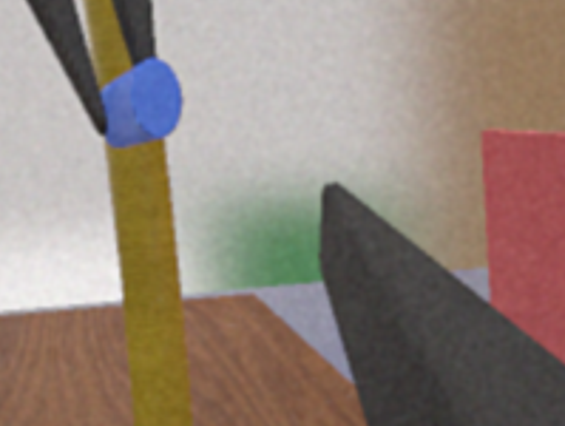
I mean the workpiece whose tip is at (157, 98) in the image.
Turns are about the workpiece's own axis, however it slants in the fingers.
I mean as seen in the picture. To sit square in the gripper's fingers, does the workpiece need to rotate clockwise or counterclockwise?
counterclockwise
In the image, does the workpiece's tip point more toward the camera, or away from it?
toward
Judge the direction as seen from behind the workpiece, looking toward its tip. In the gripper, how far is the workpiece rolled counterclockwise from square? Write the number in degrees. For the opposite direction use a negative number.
9
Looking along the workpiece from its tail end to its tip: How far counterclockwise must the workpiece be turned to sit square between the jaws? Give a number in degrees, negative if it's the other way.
-9
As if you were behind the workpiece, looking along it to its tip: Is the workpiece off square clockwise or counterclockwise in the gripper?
counterclockwise
